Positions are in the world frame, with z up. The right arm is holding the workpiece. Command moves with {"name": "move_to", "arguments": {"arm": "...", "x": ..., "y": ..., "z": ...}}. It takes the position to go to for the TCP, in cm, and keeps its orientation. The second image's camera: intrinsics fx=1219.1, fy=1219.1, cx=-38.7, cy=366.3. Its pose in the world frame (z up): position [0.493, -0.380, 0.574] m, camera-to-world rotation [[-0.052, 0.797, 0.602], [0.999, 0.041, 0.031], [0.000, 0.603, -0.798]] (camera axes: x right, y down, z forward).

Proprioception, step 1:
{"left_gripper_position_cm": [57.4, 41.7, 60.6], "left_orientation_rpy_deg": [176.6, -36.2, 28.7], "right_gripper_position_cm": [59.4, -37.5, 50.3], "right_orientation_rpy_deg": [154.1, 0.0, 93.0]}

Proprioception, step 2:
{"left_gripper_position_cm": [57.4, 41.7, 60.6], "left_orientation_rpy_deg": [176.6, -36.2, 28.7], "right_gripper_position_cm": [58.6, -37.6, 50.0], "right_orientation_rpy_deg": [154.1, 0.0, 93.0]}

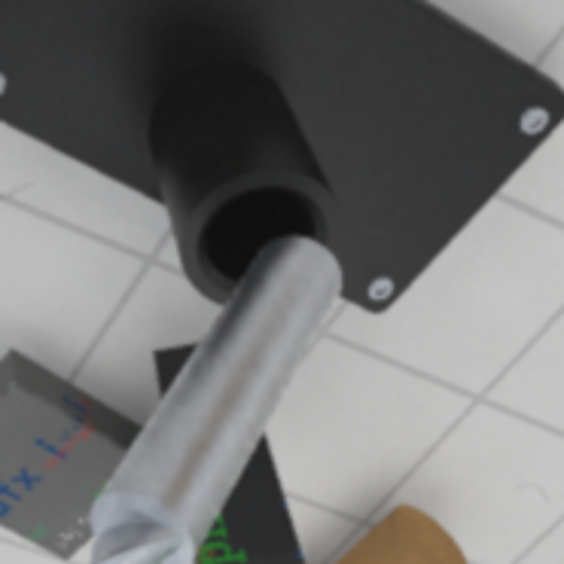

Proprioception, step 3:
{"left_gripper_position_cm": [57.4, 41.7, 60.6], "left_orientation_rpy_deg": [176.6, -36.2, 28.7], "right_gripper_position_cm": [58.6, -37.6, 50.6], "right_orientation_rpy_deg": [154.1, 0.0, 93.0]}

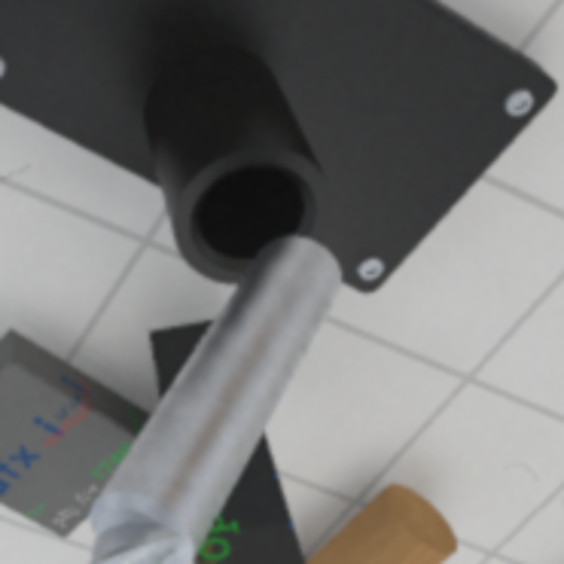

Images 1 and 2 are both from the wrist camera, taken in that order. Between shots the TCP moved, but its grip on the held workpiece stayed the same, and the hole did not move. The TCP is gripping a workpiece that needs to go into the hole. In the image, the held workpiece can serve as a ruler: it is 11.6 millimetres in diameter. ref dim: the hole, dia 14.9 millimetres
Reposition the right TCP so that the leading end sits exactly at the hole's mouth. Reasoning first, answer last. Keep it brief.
Now at [58.6, -37.6, 50.6]
Move by [0.0, -0.4, -1.2]
x: 58.6 + 0.0 = 58.6
y: -37.6 - 0.4 = -38.0
z: 50.6 - 1.2 = 49.4
Answer: {"name": "move_to", "arguments": {"arm": "right", "x": 58.6, "y": -38.0, "z": 49.4}}
